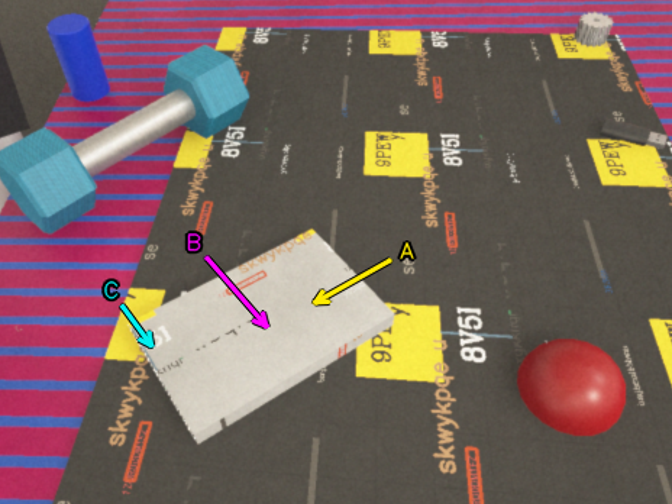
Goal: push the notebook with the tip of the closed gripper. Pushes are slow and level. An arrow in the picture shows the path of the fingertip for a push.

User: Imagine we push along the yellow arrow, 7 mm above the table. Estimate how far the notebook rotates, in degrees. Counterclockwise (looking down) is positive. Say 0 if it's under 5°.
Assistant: 0
